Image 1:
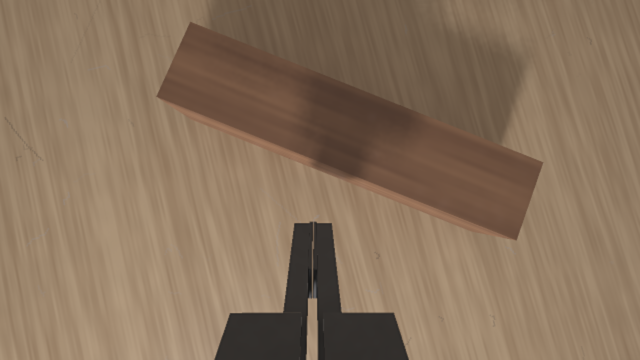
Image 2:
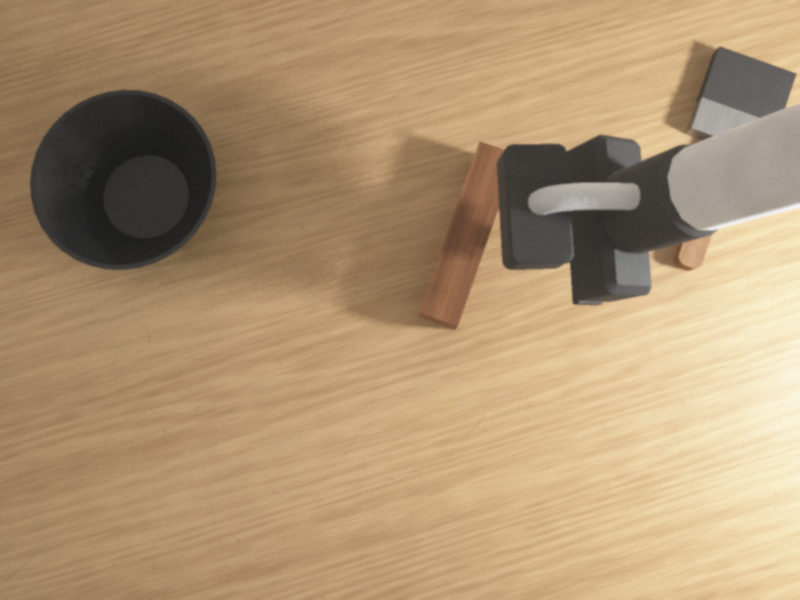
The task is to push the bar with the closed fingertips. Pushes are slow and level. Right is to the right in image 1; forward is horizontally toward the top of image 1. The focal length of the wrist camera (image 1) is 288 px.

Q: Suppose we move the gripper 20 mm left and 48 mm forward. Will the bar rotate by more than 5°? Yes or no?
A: Yes
